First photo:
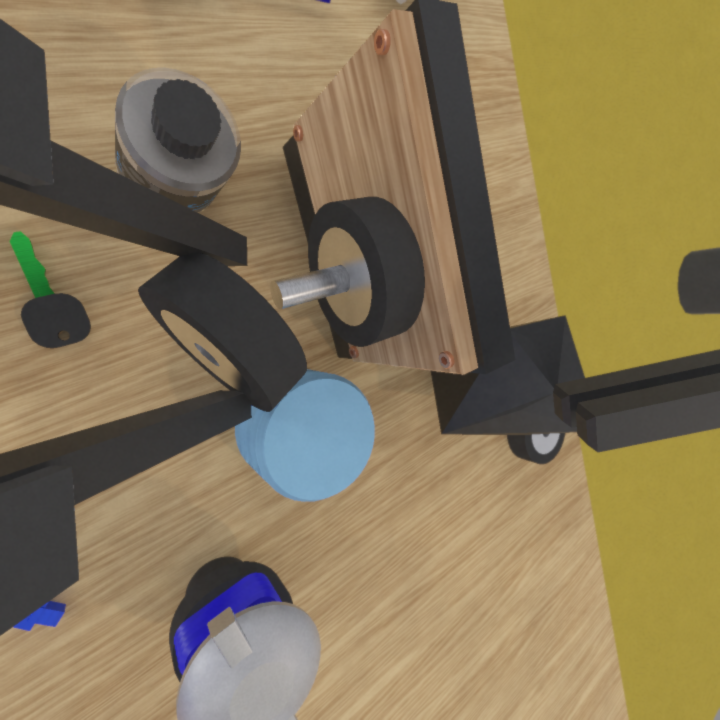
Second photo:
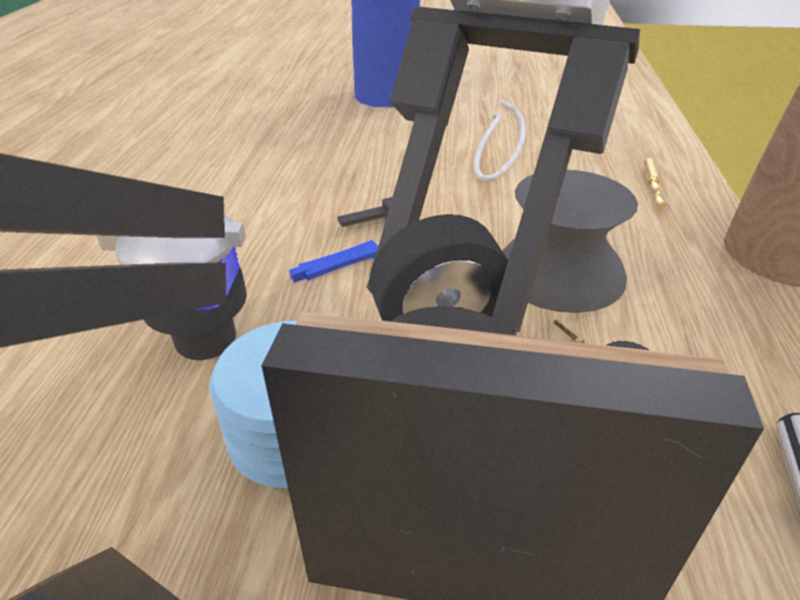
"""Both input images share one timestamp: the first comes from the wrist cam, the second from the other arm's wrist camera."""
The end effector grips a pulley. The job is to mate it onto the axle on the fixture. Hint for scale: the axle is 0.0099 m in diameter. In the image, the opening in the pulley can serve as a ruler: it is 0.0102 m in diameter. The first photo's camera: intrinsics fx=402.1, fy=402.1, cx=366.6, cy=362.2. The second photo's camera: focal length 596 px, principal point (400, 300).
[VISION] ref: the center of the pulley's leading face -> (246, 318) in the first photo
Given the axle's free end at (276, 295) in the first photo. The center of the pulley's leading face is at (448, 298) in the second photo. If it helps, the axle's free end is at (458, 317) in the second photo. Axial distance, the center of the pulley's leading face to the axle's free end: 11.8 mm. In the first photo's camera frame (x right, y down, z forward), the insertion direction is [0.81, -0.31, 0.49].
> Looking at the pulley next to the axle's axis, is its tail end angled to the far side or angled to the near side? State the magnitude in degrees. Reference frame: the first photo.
4° to the near side

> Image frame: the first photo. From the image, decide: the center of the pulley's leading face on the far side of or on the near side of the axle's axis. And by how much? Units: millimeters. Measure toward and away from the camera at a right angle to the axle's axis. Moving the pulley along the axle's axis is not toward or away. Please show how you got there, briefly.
The first photo: leading end at (246, 318), axle at (276, 295)
The second photo: leading end at (448, 298), axle at (458, 317)
Let g be the gap along the axis, d the offset away from the first photo's camera, and s the offset downward in the first photo
s ≈ 4.8 mm
In the first photo it looks 11.6 mm out along the axis: 0.94 g + 0.34 d - 0.01 s = 11.6
In the second photo it looks 6.4 mm out along the axis: 0.65 g - 0.76 d - 0.03 s = 6.4
Solving: g = 11.8 mm, d = 1.5 mm
=> 1.5 mm to the far side

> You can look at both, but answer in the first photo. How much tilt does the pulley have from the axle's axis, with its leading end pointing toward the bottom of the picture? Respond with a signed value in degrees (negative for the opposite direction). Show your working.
Leading end at (246, 318)
10 mm back along its center line: (223, 339)
If it were straight, that would be at (215, 326)
The difference has a component of 14.0 px toward the bottom of the picture
At about 3.19 px/mm, that's 14.0 / 3.19 = 4.4 mm
Its tail end leans asin(4.4 / 10) = 26° that way, so its leading end points toward the top of the picture
=> -26

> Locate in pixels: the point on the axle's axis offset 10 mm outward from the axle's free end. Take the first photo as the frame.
(248, 302)

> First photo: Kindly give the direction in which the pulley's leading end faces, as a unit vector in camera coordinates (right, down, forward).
[0.59, -0.70, 0.40]

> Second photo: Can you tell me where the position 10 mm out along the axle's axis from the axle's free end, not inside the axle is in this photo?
(460, 300)

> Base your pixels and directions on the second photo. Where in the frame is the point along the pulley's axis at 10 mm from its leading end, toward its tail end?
(439, 281)

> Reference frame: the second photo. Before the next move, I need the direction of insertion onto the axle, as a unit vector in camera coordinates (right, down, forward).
[-0.17, 0.62, -0.77]

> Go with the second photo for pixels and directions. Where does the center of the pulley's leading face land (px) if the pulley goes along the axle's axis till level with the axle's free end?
(444, 318)

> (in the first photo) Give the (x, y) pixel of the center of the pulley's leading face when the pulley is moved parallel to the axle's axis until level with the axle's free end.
(279, 309)
